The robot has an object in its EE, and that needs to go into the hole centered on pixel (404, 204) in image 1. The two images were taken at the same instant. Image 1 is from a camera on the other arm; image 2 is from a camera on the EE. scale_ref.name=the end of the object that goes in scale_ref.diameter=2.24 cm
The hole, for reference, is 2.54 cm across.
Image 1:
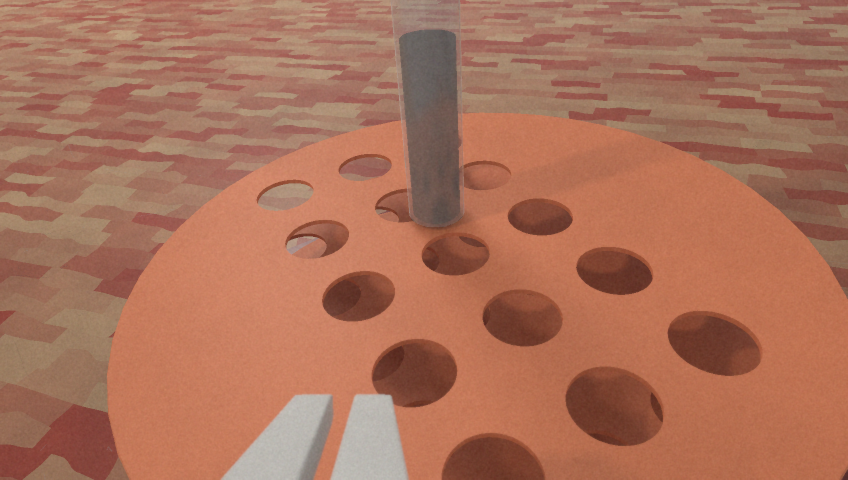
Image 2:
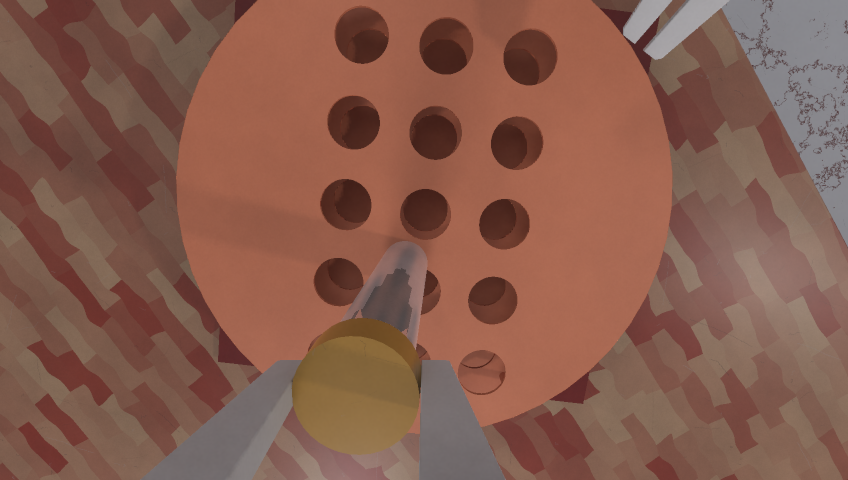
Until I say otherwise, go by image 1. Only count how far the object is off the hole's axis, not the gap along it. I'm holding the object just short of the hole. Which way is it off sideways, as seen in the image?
Right.
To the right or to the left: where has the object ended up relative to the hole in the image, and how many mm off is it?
To the right, 12.8 mm
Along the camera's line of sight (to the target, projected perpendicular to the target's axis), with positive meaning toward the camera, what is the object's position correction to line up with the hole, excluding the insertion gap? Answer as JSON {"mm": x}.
{"mm": -9.8}
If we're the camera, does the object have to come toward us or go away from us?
away from us
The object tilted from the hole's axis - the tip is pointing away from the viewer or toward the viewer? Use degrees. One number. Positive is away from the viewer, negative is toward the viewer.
-1.8
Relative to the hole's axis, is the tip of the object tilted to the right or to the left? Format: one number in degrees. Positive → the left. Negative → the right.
+1.3
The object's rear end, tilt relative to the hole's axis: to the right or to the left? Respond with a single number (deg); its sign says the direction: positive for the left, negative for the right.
-1.3
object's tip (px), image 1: (436, 213)
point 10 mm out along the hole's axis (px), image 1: (402, 184)
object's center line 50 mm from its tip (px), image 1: (430, 95)
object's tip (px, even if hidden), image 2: (405, 262)
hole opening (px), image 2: (415, 291)
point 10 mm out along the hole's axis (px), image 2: (415, 297)
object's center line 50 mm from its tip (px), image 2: (394, 291)
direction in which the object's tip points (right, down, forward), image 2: [0.04, -0.17, 0.98]
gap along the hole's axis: 0.5 mm
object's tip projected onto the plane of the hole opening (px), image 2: (405, 262)
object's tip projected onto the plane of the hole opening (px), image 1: (436, 214)
